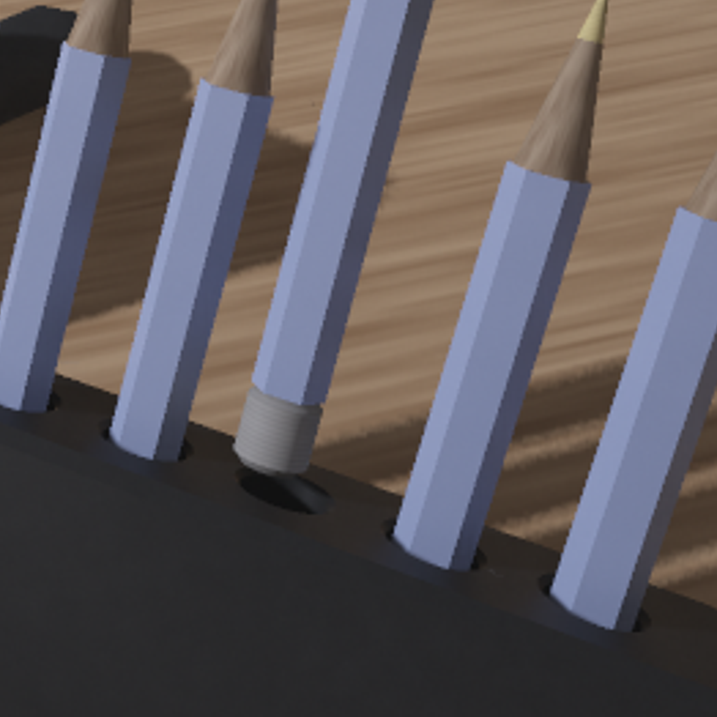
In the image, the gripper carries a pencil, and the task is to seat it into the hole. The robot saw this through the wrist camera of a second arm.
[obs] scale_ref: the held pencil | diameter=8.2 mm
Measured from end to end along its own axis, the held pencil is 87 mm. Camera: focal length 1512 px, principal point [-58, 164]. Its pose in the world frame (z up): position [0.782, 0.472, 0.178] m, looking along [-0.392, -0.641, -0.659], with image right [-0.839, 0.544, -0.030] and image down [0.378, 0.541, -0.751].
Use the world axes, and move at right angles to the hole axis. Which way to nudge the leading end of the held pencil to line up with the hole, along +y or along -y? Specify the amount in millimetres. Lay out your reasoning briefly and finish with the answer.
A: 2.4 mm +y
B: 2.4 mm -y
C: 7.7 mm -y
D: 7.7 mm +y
Move right ≈ 2.3 mm, along [-0.58, 0.81, -0.05]
Move farther from the camera ≈ -1.1 mm, along [-0.68, -0.52, -0.52]
y: 2.3 × 0.81 + -1.1 × -0.52 = 2.4 mm
=> A
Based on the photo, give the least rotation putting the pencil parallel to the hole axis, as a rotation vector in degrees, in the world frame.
[-2, 2, -1]
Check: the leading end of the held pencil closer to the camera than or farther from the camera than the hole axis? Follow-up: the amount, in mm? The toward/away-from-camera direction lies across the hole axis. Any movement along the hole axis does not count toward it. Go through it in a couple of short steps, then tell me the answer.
Leading end at [268, 465], hole at [284, 489]
Gap along the axis ≈ 1.7 mm
Pushed straight in, it lands at [264, 479]
Its miss has a component of 3.6 px farther from the camera
Scale that way ≈ 3.24 px/mm
Offset = 3.6 / 3.24 = 1.1 mm
=> Farther, 1.1 mm
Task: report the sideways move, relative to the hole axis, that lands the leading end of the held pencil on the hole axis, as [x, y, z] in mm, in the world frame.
[-0.6, 2.5, 0.4]
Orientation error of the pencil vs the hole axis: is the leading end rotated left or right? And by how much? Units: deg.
Right, 1°
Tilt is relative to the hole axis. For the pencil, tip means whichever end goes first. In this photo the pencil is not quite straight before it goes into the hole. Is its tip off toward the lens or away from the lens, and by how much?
Toward the lens, 3°
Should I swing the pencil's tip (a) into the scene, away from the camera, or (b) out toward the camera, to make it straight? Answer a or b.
a
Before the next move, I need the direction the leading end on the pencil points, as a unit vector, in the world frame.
[0.48, 0.30, -0.83]
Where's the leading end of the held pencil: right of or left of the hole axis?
Left
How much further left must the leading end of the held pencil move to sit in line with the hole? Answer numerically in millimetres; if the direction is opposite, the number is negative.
-2.3
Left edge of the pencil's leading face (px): [240, 457]
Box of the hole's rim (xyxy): [240, 469, 328, 510]
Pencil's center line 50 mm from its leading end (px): [385, 23]
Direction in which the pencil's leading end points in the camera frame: [-0.21, 0.96, 0.17]
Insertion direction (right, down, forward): [-0.21, 0.95, 0.21]
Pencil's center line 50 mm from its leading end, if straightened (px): [392, 26]
